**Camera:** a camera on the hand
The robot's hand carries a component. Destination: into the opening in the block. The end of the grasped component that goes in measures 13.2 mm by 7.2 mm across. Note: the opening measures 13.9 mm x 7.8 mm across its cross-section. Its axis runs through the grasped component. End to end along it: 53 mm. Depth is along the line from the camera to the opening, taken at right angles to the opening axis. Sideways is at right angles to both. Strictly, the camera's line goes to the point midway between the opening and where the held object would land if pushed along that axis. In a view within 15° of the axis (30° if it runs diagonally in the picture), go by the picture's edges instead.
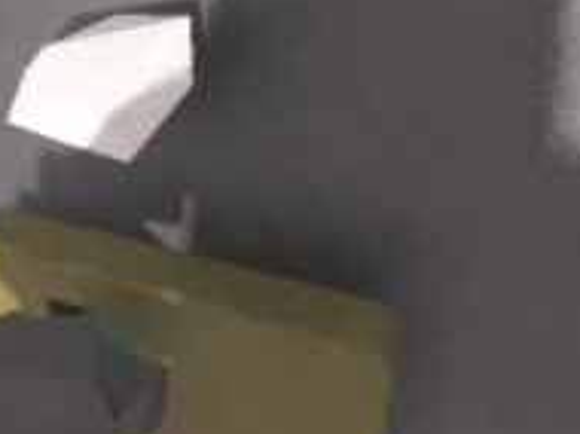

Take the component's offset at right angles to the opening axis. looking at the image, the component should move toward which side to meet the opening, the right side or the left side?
the left side
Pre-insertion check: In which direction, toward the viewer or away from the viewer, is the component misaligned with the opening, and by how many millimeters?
Toward the viewer, 6.1 mm
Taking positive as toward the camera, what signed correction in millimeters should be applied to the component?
-6.1 mm
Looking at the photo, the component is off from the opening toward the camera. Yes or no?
Yes
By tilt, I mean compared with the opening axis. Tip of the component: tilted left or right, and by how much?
Right by 7.2°
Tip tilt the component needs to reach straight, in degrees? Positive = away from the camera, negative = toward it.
-6.7°
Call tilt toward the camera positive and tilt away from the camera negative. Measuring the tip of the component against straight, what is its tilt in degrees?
-6.7°
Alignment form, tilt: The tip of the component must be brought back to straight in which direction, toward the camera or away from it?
The tip must be brought back 6.7° toward the camera.
